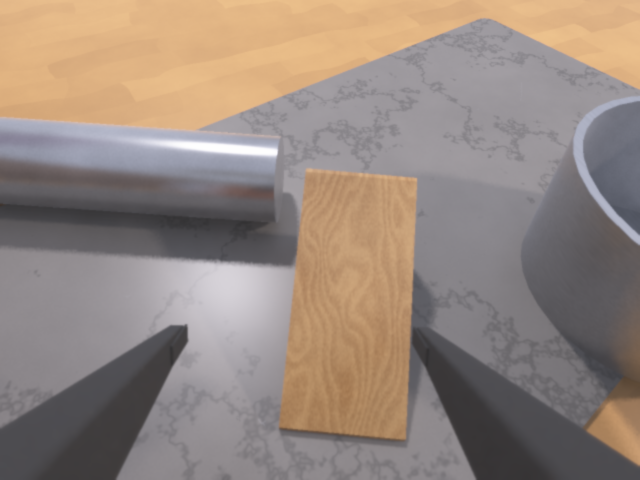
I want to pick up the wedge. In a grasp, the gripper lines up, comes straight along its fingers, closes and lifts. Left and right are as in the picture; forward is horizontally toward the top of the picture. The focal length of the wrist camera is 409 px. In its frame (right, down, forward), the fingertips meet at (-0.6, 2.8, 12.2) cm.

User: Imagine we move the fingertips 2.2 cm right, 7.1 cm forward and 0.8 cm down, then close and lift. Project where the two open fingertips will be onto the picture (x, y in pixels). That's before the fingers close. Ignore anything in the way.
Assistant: (277, 185) and (435, 189)

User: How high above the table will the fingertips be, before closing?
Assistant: 3.7 cm

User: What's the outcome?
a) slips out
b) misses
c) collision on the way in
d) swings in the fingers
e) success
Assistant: e
